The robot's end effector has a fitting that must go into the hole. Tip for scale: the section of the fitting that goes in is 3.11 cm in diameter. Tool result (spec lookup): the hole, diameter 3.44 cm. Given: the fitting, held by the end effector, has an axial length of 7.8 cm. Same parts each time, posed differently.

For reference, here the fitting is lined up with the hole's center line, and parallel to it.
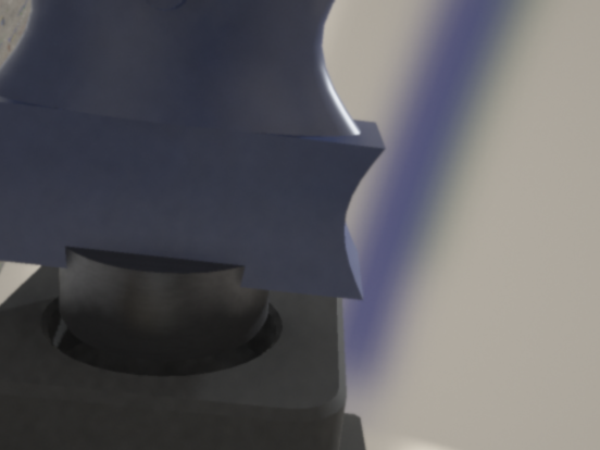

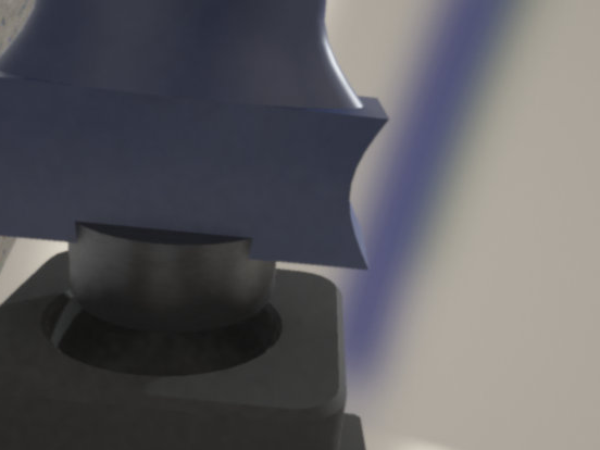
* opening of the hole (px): (166, 317)

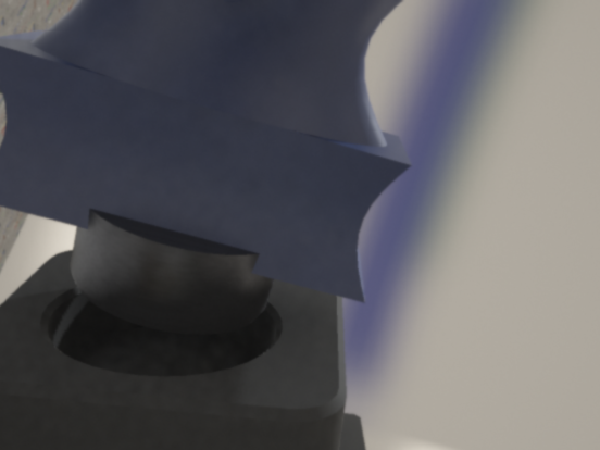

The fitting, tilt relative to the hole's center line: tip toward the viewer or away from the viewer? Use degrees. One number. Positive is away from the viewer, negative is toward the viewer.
2
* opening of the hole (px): (166, 317)
